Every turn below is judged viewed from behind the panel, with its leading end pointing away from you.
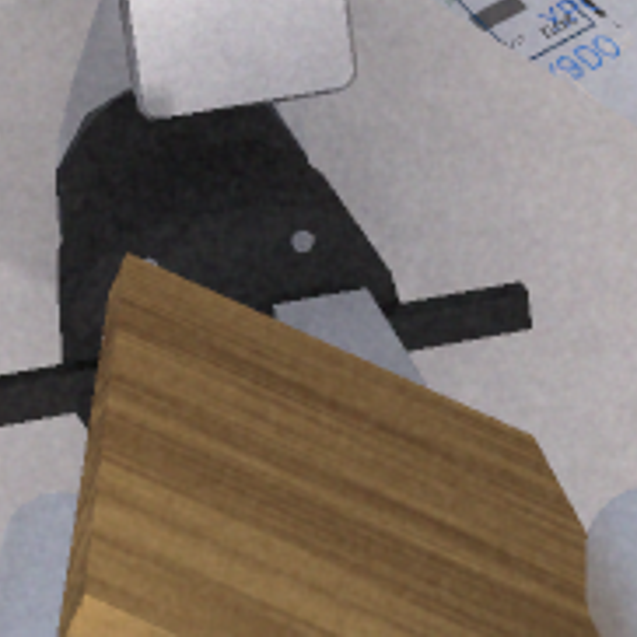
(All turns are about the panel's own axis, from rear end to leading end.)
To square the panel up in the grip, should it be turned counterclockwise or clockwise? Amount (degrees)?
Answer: counterclockwise, 25°
